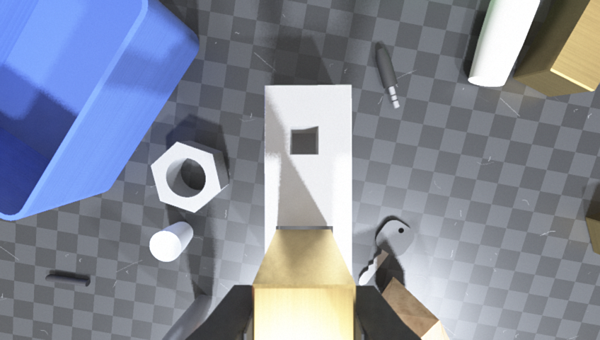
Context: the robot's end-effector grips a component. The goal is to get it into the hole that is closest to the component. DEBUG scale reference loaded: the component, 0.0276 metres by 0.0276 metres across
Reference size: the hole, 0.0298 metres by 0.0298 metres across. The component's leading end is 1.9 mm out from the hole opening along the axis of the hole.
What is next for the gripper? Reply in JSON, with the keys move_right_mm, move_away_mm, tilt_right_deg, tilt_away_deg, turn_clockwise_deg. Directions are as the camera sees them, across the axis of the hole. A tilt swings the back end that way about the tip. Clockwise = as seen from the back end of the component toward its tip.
{"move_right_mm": 0.5, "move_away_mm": -0.1, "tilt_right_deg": 0, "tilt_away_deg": 0, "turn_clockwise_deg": 0}
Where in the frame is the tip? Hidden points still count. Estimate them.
(303, 256)
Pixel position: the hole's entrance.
(304, 254)
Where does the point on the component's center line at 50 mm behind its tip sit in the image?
(303, 305)
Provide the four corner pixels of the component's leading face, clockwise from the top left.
(277, 230), (328, 230), (329, 281), (277, 281)
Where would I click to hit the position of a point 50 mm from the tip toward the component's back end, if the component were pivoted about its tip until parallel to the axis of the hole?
(303, 305)
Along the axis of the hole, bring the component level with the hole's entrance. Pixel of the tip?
(303, 255)
